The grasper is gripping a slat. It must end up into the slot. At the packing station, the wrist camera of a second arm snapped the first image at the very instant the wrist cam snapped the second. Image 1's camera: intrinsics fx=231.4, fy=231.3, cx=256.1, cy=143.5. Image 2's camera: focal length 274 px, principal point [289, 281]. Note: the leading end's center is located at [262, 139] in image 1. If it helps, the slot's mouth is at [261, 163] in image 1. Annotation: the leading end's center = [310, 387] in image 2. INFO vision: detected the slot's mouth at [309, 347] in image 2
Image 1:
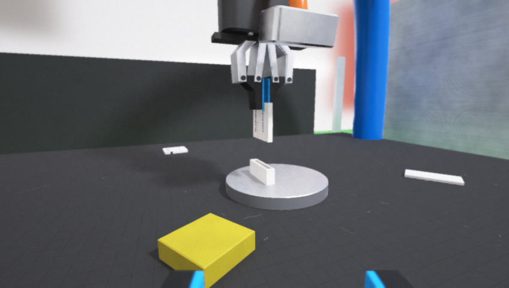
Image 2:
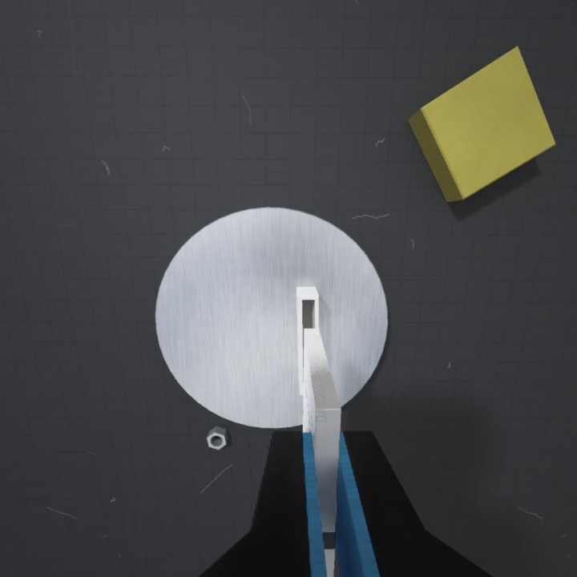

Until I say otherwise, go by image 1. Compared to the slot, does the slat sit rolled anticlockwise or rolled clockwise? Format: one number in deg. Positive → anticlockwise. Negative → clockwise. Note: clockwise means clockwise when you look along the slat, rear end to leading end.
-1.6
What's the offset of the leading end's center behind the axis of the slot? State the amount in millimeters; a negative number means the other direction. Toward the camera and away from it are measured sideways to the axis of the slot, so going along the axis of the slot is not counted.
1.9
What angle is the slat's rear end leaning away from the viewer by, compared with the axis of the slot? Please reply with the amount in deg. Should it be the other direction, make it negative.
0.3
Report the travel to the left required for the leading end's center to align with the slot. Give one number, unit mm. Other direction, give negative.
0.9
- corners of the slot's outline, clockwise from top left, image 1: [251, 159], [256, 159], [272, 168], [267, 169]
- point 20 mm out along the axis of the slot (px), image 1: [261, 145]
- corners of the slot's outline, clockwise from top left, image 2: [301, 299], [315, 299], [315, 392], [303, 392]
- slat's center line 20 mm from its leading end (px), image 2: [316, 433]
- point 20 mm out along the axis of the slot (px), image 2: [313, 373]
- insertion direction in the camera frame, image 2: [0.00, -0.20, 0.98]
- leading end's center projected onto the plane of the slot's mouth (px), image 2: [305, 350]
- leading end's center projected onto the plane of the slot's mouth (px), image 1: [262, 163]
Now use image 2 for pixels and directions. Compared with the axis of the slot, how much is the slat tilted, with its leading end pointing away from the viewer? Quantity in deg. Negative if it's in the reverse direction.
-0.2
